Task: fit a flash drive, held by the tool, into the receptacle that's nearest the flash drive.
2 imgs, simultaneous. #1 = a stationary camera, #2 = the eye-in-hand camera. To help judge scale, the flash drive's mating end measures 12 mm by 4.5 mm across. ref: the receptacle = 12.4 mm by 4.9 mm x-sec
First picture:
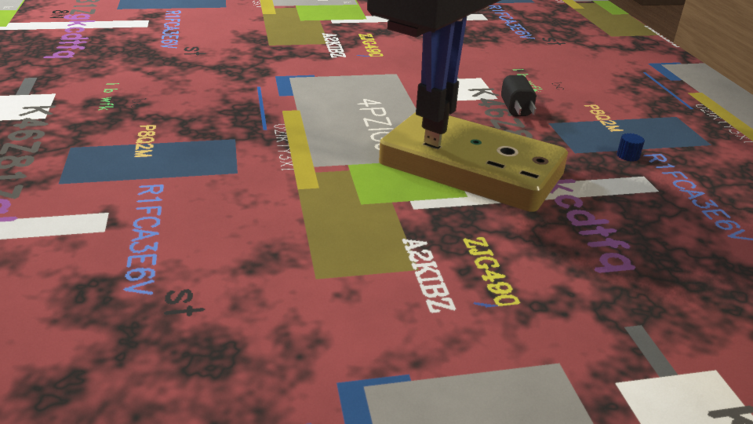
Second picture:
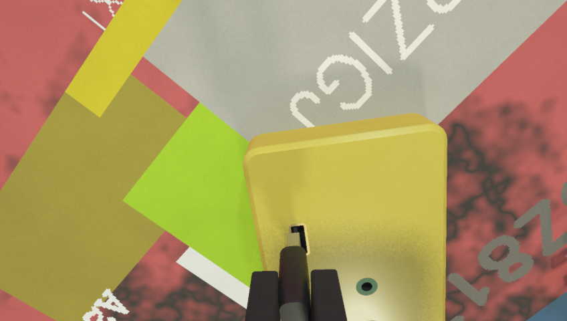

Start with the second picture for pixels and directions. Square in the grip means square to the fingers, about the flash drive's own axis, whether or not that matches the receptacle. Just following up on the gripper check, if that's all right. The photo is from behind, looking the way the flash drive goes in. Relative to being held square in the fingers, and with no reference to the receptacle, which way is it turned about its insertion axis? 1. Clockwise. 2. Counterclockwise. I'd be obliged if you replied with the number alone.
2

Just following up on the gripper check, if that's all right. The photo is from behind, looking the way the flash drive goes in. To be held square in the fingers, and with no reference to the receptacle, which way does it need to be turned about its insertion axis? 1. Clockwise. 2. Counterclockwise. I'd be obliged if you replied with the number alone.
1

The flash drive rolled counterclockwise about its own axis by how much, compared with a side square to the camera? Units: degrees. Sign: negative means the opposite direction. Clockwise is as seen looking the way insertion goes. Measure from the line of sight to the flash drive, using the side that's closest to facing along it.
5.9

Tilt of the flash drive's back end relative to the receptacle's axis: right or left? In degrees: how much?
0.9° left

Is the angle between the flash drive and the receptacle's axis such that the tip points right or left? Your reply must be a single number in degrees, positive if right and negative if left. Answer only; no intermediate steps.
0.9

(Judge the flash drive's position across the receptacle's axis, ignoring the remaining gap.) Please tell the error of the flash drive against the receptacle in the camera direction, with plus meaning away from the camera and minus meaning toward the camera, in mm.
+0.9 mm

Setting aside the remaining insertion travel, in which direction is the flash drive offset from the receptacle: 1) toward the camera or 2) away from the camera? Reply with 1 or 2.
2

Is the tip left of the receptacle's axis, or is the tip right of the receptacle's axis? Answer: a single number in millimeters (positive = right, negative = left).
-1.8

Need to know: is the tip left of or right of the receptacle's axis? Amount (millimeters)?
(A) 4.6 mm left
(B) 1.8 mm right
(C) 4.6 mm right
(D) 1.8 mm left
D

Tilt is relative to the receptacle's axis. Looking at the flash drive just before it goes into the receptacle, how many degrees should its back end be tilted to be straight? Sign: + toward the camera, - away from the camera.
+2.3°

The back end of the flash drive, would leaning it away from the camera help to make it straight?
No
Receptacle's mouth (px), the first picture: (432, 145)
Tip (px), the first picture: (432, 143)
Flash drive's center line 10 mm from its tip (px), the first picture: (433, 131)
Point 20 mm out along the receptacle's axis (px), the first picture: (434, 120)
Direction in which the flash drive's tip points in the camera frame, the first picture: [-0.07, 0.81, 0.58]
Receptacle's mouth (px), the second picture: (299, 240)
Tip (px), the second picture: (294, 246)
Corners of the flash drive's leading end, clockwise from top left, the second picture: (286, 233), (299, 232), (302, 258), (290, 259)
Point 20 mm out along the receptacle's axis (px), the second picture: (301, 274)
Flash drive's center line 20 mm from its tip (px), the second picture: (295, 284)
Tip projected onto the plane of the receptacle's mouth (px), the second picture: (294, 242)
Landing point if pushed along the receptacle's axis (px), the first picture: (431, 146)
